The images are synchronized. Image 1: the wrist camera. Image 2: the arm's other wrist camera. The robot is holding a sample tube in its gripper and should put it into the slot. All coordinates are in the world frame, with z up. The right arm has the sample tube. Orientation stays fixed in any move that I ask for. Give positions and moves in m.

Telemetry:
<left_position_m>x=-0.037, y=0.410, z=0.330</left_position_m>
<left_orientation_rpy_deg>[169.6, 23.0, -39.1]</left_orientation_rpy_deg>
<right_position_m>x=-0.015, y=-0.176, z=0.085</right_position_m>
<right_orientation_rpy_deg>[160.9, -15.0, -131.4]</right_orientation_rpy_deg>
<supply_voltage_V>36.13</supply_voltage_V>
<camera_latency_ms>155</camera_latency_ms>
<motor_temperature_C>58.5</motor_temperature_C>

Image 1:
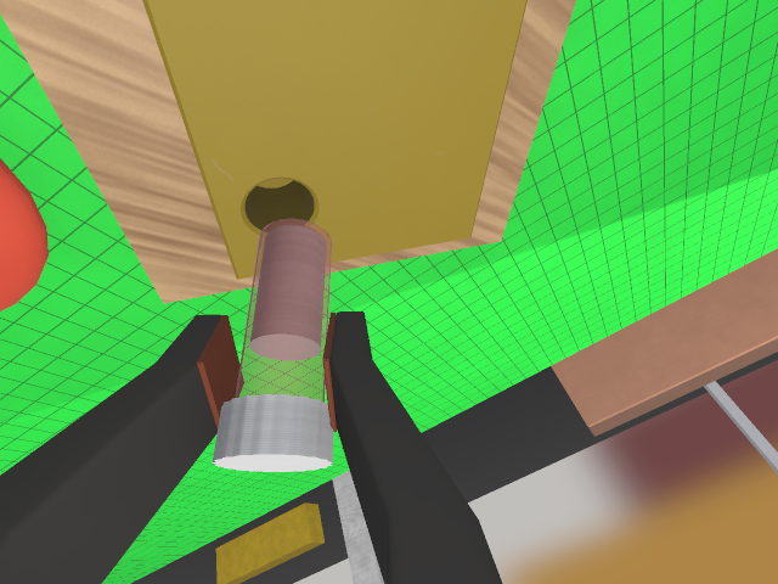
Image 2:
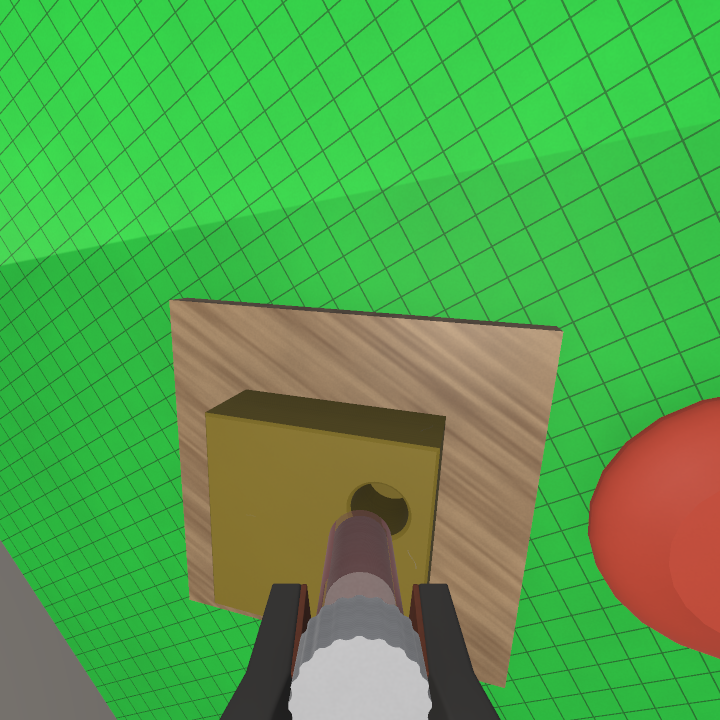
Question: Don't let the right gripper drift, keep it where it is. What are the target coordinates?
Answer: x=-0.015, y=-0.176, z=0.085
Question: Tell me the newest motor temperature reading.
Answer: 58.5 C
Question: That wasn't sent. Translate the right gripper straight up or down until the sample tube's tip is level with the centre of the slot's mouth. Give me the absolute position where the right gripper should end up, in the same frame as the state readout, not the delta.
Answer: x=-0.015, y=-0.176, z=0.071
